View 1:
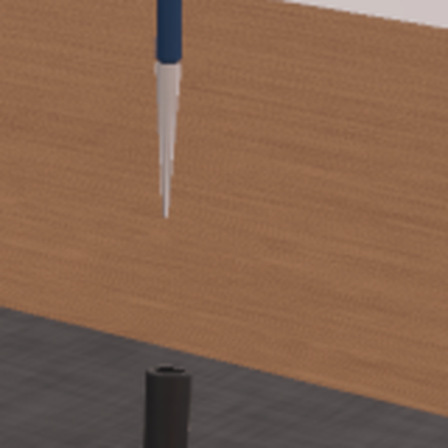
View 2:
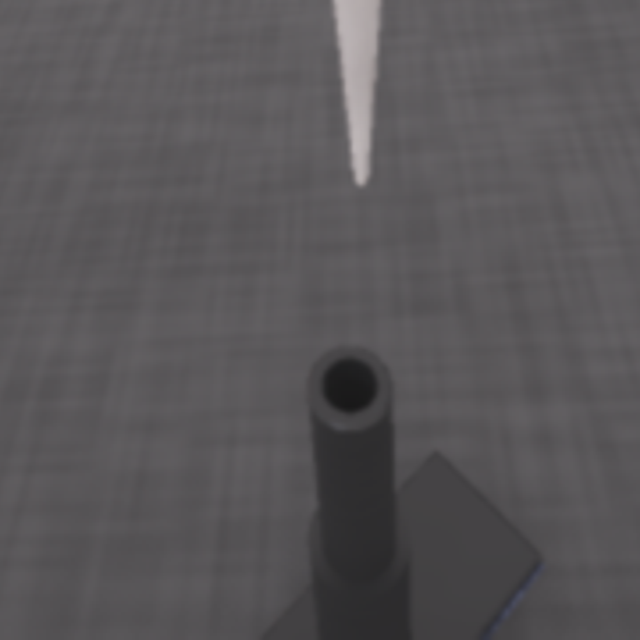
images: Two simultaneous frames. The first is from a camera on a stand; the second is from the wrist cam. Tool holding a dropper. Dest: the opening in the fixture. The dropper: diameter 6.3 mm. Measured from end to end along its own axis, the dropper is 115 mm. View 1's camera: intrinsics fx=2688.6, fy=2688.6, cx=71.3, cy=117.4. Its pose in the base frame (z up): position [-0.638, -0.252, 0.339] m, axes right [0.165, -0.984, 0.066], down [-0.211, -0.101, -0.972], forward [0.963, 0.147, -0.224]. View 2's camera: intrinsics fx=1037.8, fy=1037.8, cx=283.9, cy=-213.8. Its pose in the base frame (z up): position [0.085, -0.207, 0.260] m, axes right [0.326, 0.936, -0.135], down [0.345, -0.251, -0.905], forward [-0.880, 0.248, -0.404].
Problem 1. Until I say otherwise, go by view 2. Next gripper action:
Move the dropper 2.8 mm to the left and 0.9 mm toward the viewer. Then guide it straight in.
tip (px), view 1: (165, 216)
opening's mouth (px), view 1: (169, 370)
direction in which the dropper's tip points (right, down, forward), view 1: [-0.02, 0.99, 0.14]
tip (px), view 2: (361, 179)
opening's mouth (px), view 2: (349, 384)
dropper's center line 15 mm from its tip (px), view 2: (359, 82)
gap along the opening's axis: 38.3 mm
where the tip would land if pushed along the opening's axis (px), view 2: (370, 377)
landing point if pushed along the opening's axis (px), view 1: (157, 369)
